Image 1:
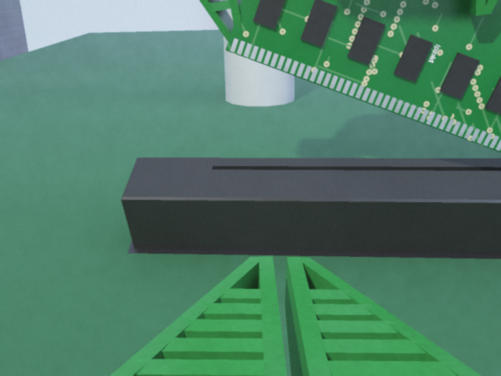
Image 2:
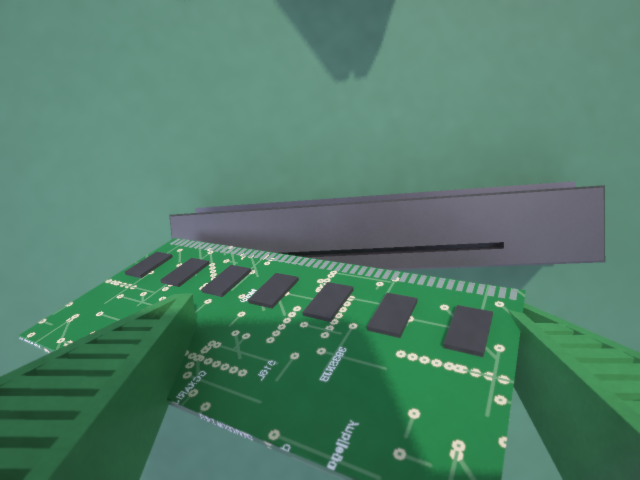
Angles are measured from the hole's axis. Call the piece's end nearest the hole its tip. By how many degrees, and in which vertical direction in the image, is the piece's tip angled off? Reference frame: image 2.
23° up
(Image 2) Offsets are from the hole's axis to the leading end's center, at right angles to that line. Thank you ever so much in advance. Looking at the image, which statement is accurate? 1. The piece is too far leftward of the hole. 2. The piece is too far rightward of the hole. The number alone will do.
1
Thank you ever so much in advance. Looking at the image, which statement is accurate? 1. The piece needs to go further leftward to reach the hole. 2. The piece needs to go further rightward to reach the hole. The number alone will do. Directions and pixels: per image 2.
2
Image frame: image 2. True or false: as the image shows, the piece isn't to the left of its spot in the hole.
False
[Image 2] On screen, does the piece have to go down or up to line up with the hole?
Down
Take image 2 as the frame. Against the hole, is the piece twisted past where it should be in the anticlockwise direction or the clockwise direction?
clockwise
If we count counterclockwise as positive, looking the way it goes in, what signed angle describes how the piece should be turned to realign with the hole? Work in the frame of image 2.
4°
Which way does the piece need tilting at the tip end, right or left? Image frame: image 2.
Left
